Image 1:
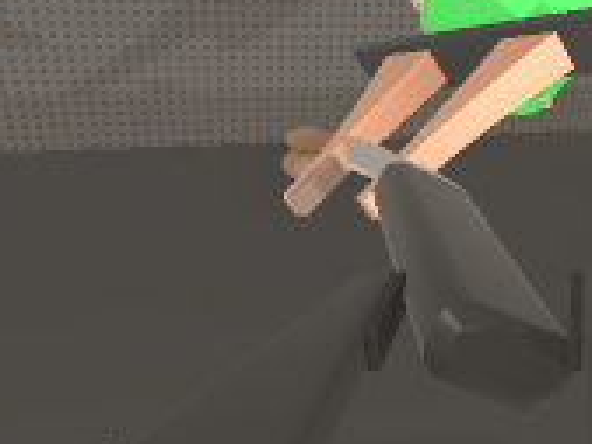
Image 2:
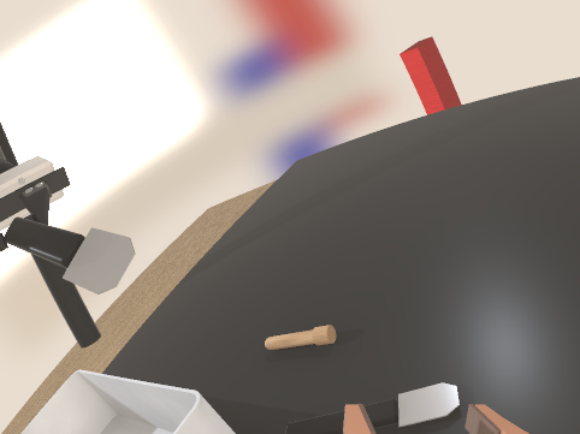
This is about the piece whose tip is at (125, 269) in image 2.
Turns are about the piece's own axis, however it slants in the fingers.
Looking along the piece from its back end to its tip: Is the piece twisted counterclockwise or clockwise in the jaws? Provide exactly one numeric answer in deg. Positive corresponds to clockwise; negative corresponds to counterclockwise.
28
